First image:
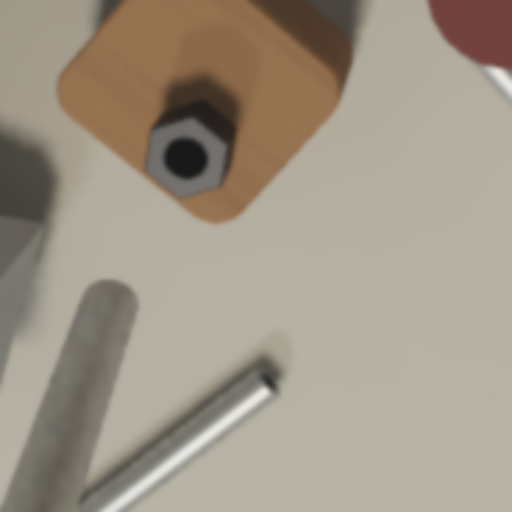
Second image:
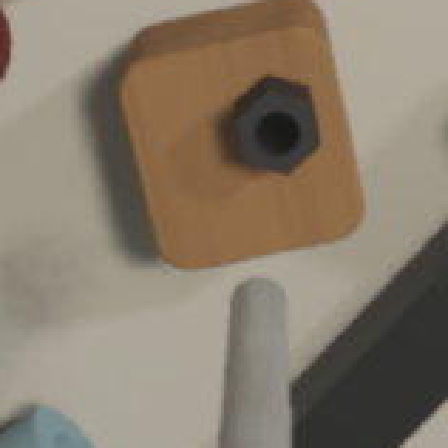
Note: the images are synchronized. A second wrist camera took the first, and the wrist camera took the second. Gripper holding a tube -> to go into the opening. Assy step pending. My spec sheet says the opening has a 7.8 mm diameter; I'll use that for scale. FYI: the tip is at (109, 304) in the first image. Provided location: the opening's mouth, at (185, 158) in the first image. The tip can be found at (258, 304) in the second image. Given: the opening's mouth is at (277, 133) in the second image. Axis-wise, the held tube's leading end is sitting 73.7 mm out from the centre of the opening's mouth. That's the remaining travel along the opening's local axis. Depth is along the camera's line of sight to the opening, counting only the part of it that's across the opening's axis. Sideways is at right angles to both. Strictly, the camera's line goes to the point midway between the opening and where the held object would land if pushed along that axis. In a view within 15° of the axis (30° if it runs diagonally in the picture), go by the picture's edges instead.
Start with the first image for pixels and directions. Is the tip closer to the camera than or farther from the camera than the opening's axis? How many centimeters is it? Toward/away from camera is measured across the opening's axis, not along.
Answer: closer, 0.35 cm
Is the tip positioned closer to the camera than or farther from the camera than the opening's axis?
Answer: closer
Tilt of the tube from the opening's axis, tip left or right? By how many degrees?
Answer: left, 4.9°
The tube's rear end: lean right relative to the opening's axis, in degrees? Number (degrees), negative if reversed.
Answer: 4.9
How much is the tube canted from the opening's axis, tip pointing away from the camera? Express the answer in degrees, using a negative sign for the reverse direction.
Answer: -1.0
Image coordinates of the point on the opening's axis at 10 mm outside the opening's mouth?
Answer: (175, 175)
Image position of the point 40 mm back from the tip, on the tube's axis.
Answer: (56, 457)
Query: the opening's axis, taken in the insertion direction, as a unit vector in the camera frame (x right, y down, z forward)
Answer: [-0.05, -0.31, 0.95]
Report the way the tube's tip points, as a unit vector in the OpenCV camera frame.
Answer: [-0.11, -0.37, 0.92]
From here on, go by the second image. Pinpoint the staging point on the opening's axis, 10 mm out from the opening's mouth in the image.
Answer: (278, 152)
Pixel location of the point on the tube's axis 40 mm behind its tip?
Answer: (255, 419)
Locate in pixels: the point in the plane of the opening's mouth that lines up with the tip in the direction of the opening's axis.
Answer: (255, 134)
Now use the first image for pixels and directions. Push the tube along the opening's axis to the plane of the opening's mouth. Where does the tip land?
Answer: (202, 145)
